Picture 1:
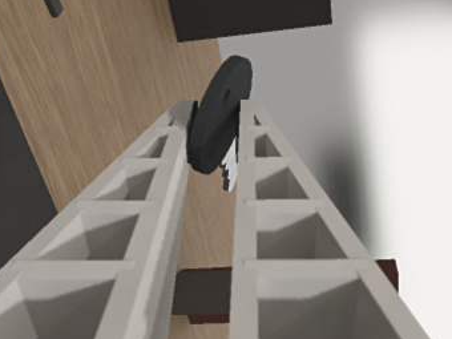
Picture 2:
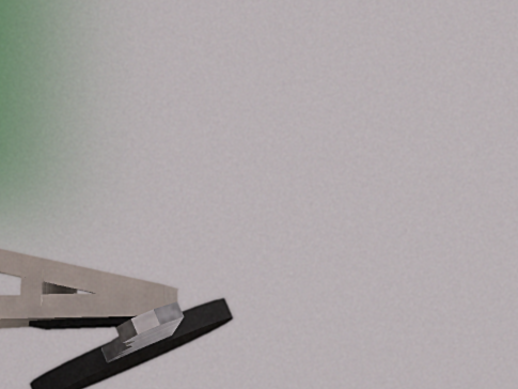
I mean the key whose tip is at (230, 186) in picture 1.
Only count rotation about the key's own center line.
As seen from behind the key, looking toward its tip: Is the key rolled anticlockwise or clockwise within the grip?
clockwise
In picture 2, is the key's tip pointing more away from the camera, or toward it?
toward
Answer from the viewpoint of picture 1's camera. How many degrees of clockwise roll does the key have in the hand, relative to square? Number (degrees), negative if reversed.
24
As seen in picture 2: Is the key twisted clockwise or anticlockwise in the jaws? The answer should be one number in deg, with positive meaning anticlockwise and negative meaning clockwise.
24
